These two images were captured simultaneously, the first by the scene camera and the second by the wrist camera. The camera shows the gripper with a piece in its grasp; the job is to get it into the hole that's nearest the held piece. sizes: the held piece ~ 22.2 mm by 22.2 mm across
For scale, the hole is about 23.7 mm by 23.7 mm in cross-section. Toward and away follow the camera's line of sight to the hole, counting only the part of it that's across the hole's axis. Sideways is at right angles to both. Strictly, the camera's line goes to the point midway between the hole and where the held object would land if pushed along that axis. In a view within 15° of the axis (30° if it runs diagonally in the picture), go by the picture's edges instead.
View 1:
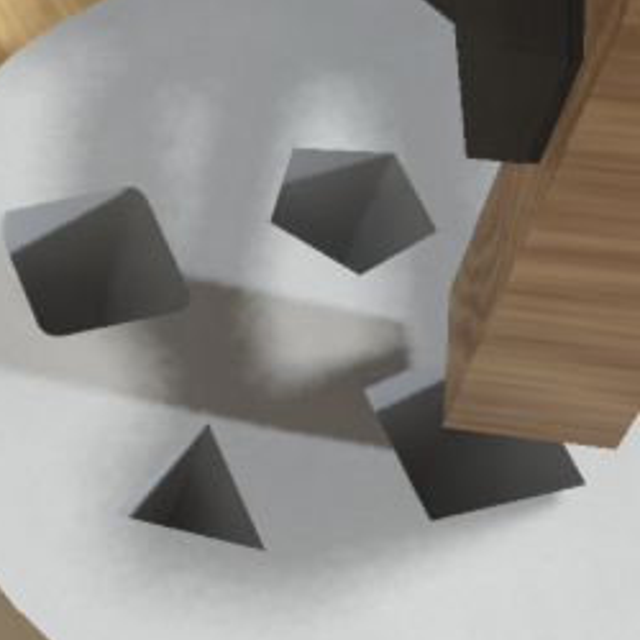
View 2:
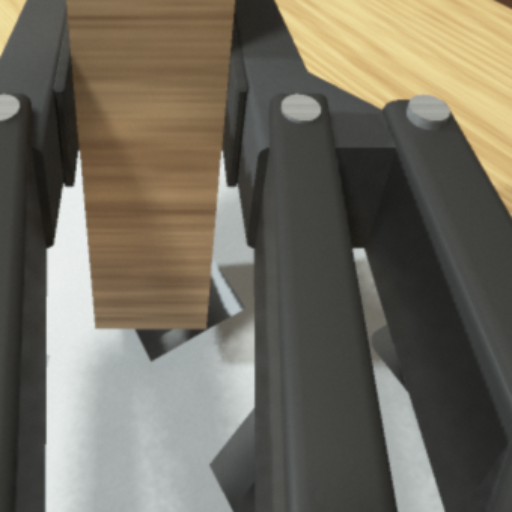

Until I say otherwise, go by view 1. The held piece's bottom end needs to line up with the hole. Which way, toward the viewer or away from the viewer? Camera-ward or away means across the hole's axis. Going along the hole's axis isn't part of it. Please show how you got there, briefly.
View 1: tip at (529, 371), hole at (471, 431)
View 2: tip at (150, 281), hole at (173, 289)
Let g be the gap along the axis, d the offset away from view 1's camera, and s the offset to the right in view 1
s ≈ 2.1 mm
In view 1 it looks 11.0 mm out along the axis: 0.59 g + 0.8 d = 11.0
In view 2 it looks 2.3 mm out along the axis: 0.49 g - 0.75 d + 0.44 s = 2.3
Solving: g = 11.2 mm, d = 5.5 mm
Answer: Toward
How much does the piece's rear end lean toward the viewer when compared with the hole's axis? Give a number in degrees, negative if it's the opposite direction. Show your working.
If it were straight, the piece would be seen about 39° from end-on
It's seen about 34° from end-on
Its rear end leans 39 - 34 = 5° toward the viewer, so its tip points away from the viewer
Answer: 5
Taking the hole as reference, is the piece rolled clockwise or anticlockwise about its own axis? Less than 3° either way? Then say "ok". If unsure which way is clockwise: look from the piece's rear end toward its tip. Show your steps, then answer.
Across its tip, its midline runs from (451, 361) to (607, 381)
Matched to the hole, that would run from (458, 391) to (599, 351)
So it's rolled about 27° clockwise
Answer: Clockwise
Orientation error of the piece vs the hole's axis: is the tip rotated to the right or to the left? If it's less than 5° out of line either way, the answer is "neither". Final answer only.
neither
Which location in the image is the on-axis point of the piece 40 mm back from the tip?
(612, 203)
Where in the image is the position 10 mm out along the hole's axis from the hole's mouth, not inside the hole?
(494, 394)
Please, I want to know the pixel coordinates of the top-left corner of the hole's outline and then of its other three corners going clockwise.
(359, 380), (509, 346), (586, 484), (430, 521)
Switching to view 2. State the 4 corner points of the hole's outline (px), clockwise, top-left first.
(105, 272), (192, 227), (245, 308), (150, 362)
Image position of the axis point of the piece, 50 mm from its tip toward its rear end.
(150, 107)
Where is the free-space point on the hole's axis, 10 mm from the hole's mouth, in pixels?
(170, 265)
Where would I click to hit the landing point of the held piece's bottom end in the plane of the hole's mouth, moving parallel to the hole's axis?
(155, 307)
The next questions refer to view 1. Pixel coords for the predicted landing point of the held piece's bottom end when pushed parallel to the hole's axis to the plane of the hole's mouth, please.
(501, 413)
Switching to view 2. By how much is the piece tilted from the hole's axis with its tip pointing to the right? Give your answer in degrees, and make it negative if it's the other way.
-6
